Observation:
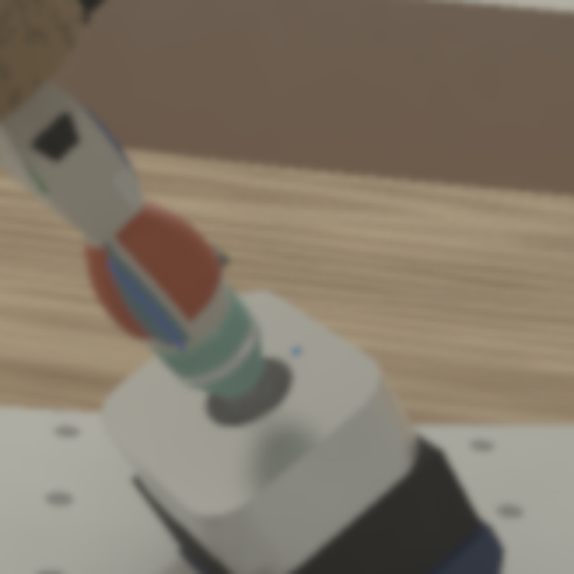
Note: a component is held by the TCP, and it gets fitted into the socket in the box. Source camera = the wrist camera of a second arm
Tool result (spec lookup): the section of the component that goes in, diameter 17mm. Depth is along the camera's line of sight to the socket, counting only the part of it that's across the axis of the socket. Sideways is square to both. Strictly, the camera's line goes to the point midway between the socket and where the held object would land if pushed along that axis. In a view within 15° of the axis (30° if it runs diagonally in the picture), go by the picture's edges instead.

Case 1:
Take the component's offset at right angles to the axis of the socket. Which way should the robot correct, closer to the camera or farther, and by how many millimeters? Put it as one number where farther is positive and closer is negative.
+6 mm

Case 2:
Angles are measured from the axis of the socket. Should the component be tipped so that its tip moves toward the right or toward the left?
Its tip should move toward the left.
